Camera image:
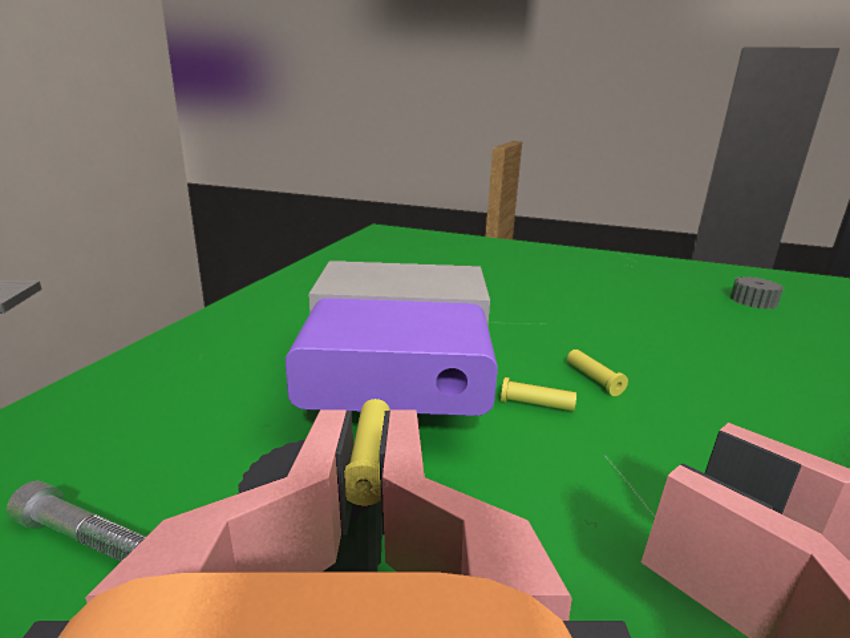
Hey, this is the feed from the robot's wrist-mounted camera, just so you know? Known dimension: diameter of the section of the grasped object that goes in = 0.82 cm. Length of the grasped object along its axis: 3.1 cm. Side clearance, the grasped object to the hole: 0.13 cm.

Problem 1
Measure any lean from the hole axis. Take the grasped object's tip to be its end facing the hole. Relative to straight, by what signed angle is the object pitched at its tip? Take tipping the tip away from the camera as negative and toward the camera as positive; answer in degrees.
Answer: -2°
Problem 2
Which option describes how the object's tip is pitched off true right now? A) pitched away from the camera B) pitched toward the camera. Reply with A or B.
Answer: A
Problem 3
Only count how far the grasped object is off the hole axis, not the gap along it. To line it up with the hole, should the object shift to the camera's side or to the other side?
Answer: the other side
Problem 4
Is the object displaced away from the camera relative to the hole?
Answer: No
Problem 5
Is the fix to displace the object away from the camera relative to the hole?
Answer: Yes
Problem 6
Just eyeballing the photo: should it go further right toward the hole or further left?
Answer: It should go further right.
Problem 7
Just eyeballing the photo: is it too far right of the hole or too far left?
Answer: It's too far left.
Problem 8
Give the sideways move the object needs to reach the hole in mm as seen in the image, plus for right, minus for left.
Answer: +23 mm
